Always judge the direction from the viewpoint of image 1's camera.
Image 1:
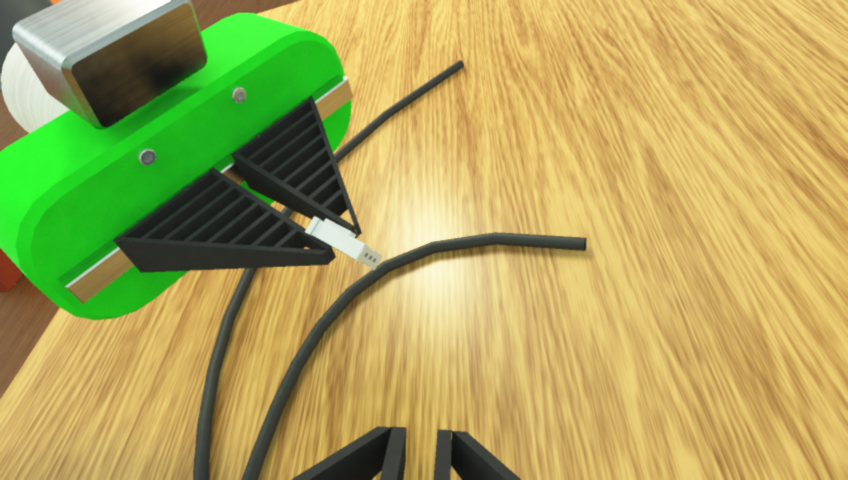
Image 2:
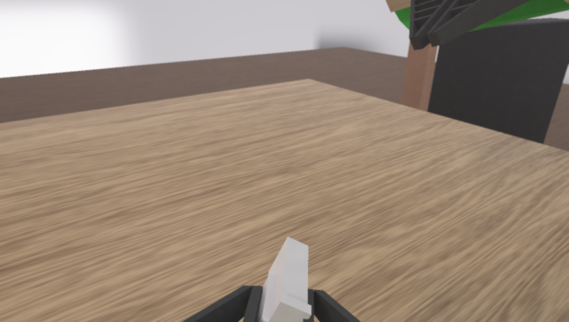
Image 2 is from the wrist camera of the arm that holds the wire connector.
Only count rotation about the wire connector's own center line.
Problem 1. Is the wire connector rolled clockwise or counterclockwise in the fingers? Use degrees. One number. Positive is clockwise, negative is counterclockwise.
-24
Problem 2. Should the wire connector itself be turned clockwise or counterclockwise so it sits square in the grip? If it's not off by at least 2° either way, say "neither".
Clockwise
